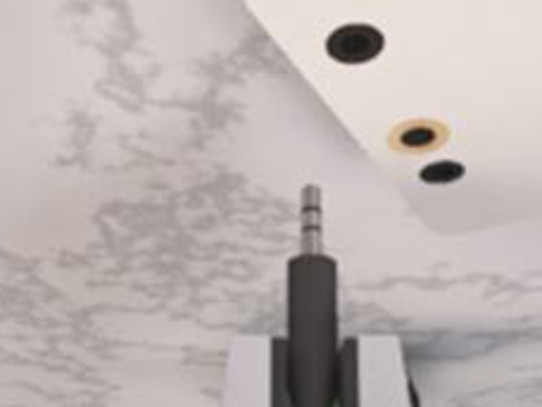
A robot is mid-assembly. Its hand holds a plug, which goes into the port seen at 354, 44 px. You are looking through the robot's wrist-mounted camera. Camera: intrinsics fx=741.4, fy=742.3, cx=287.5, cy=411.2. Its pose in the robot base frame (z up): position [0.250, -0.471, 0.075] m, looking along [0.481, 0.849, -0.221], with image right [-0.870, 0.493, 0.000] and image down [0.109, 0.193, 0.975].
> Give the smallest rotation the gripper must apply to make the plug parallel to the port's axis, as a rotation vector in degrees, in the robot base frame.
[0, 0, 0]
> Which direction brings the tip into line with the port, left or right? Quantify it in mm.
Right, 6.8 mm
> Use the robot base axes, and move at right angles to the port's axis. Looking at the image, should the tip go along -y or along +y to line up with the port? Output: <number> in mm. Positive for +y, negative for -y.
-23.9
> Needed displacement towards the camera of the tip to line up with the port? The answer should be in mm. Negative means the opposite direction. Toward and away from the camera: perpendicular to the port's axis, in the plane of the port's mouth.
29.9
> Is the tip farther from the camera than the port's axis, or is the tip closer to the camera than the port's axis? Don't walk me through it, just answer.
Farther
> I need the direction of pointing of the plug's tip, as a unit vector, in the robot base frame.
[0.00, 0.01, -1.00]
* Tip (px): [310, 188]
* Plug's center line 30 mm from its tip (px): [312, 356]
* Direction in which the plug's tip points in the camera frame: [0.00, -0.97, 0.23]
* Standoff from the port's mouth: 3.7 mm
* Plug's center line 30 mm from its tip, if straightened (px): [312, 356]
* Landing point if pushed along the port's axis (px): [310, 168]
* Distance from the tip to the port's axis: 30.7 mm
